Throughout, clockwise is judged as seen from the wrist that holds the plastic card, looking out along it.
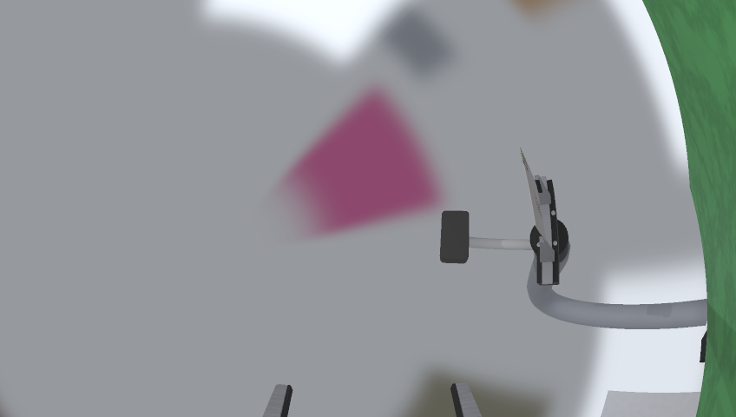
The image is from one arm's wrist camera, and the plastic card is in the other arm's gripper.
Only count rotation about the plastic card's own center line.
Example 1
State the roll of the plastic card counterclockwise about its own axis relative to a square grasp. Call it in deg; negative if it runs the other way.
-5.3
